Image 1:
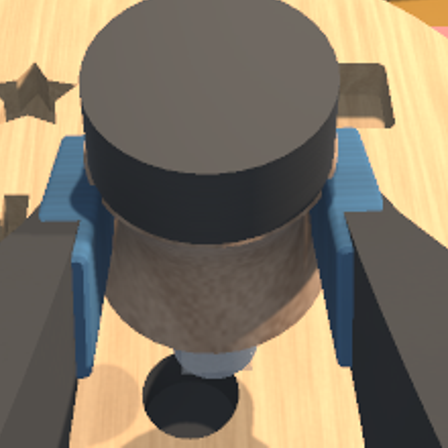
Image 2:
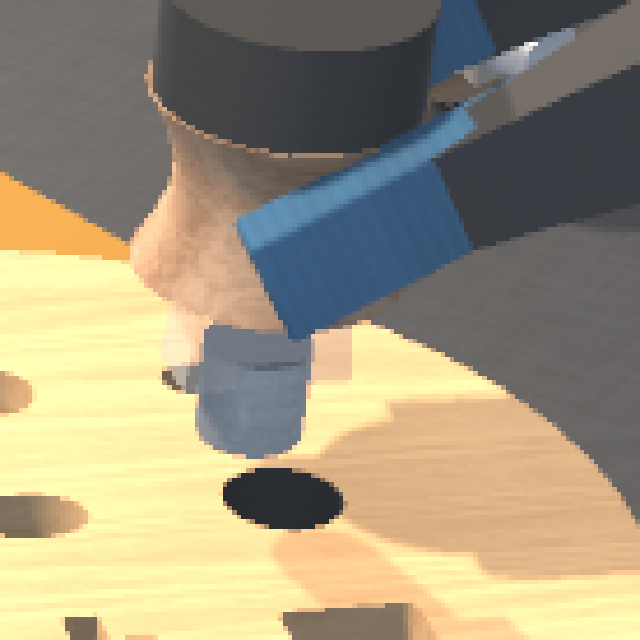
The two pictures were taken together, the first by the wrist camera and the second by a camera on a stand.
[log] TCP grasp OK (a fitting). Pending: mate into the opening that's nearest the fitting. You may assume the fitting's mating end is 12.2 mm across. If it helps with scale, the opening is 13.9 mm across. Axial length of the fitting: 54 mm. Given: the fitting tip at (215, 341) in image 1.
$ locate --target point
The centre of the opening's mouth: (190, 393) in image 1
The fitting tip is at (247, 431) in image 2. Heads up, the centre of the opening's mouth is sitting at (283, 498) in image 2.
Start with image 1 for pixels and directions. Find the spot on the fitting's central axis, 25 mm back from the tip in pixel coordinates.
(213, 233)

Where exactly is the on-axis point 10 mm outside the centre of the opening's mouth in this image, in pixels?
(191, 354)

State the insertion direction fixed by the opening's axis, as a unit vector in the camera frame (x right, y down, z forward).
[-0.06, 0.77, 0.63]

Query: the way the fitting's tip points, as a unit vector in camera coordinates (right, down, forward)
[-0.03, 0.77, 0.64]

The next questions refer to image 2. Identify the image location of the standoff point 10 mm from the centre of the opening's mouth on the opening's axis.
(291, 420)

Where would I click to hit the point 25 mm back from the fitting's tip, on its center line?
(271, 234)

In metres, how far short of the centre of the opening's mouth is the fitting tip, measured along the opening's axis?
0.0070 m

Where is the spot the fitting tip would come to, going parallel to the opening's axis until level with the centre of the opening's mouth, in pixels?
(242, 486)

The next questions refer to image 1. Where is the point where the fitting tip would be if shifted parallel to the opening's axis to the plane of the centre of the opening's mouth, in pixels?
(213, 369)

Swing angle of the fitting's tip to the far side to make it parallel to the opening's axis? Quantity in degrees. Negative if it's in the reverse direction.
-0.2

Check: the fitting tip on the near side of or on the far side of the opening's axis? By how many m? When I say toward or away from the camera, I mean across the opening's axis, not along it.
0.0039 m to the far side

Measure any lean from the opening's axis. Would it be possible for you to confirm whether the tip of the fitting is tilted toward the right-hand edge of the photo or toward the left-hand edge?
It is tilted toward the right-hand edge.

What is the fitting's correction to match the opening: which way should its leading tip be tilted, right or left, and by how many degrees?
Left, 2.0 degrees

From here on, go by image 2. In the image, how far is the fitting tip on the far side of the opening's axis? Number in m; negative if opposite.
+0.0019

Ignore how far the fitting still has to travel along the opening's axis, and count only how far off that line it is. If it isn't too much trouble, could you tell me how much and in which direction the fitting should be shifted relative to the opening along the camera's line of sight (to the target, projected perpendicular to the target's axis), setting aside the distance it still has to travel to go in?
1.9 mm toward the camera

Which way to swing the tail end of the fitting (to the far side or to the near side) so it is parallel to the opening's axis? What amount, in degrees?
1.9° to the far side

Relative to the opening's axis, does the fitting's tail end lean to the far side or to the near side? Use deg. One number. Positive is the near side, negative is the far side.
+1.9
